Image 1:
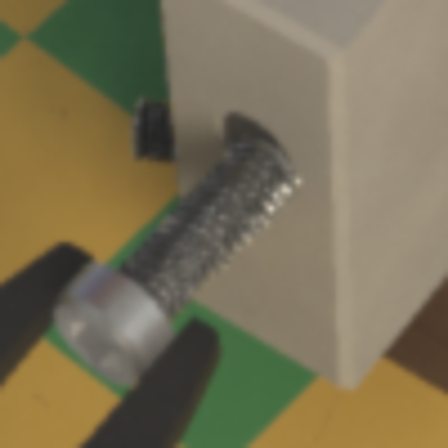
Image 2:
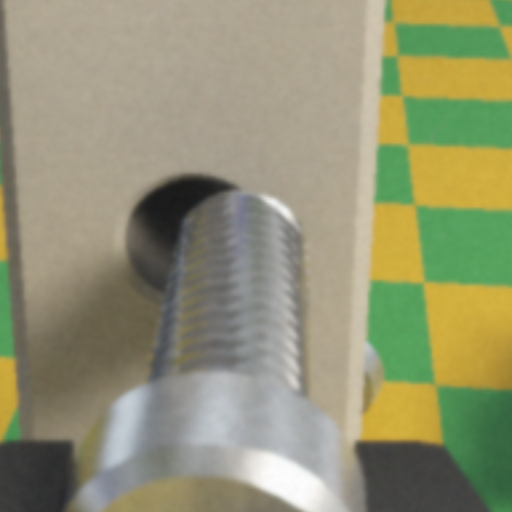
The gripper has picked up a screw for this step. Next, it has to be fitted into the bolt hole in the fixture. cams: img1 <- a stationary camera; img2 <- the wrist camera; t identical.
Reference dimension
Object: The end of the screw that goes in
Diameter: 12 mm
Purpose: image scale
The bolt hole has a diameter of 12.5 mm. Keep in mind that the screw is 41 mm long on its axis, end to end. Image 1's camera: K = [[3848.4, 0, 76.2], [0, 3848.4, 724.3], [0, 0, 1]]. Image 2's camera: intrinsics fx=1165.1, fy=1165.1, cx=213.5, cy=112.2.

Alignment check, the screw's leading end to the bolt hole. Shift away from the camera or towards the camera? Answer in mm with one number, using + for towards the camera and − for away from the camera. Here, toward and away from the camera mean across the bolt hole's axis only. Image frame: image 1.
-2.2
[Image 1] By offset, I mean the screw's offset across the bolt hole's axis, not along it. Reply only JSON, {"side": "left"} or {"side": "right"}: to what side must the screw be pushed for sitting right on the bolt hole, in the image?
{"side": "left"}
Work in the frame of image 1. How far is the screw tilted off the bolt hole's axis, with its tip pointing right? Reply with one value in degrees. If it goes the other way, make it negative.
3
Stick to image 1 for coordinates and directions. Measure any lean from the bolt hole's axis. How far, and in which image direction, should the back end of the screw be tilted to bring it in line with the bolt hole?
3° to the right
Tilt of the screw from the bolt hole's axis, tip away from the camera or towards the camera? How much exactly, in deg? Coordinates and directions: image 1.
Towards, 2°
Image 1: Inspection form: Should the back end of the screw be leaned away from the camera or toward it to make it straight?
The back end should be leaned 2° toward the camera.
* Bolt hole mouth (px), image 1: (253, 145)
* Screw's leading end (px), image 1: (270, 164)
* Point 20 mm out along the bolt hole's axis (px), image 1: (174, 237)
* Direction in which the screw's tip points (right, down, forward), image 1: [0.65, -0.70, 0.28]
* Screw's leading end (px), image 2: (241, 247)
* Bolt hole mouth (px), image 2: (192, 244)
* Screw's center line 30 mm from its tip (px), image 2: (220, 466)
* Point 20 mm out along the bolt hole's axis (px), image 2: (187, 371)
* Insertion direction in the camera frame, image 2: [0.00, -0.37, 0.93]
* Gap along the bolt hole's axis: 1.4 mm
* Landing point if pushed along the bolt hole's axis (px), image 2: (241, 239)
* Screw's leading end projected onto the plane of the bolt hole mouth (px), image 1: (276, 157)
